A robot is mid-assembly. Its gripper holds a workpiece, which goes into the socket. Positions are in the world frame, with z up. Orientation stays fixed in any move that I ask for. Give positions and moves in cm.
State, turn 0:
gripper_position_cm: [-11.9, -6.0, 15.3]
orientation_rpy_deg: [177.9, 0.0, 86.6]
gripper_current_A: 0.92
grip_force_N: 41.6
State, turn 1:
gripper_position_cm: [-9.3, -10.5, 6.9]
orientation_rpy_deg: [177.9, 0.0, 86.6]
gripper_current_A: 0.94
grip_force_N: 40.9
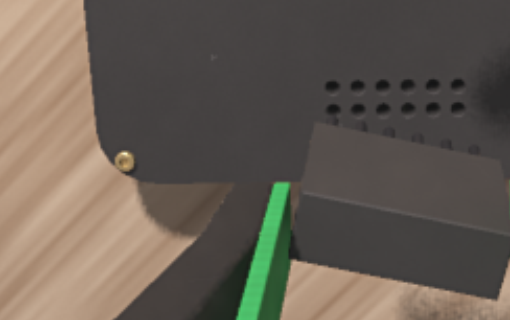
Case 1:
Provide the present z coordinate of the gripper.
6.9

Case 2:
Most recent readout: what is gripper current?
0.94 A

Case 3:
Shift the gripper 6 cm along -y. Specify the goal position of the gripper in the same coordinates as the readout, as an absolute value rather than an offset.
[-9.3, -16.5, 6.9]
